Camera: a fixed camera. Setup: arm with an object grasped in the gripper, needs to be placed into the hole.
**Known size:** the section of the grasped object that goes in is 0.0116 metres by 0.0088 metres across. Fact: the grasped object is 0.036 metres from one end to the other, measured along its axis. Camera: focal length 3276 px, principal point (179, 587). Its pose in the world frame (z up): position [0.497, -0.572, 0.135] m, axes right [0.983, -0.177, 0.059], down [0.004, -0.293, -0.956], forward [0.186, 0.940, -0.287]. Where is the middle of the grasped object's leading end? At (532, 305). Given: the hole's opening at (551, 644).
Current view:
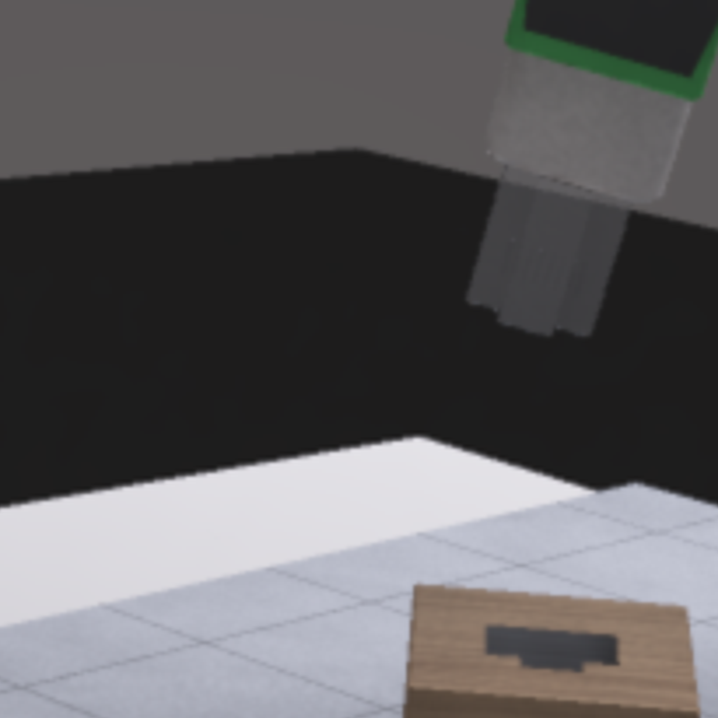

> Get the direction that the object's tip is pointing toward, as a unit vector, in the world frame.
[-0.10, 0.30, -0.95]
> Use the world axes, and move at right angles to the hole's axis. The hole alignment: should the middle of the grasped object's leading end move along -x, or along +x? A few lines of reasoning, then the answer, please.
Move right ≈ 4.7 mm, along [0.95, -0.30, 0.00]
Move to the far side ≈ -7.2 mm, along [0.30, 0.95, 0.10]
x: 4.7 × 0.95 + -7.2 × 0.3 = 2.3 mm
Final answer: +x
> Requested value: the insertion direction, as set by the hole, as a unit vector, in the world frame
[0.03, 0.09, -1.00]
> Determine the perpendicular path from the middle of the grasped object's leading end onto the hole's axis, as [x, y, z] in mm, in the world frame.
[2.3, -8.2, -0.7]
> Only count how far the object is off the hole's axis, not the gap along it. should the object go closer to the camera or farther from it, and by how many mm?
closer to the camera, 7.2 mm
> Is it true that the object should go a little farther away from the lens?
No
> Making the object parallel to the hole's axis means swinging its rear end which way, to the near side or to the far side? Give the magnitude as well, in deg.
10 degrees to the far side
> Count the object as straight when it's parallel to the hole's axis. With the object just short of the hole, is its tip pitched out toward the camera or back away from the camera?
Back away from the camera
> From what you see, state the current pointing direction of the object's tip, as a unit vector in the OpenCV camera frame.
[-0.20, 0.82, 0.54]
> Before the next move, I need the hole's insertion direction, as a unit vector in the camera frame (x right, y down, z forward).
[-0.05, 0.92, 0.38]
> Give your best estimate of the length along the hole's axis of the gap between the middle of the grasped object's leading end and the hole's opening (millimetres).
30.1
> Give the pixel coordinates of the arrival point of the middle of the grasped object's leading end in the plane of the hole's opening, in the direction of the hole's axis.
(503, 610)
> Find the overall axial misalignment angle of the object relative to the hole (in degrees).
14
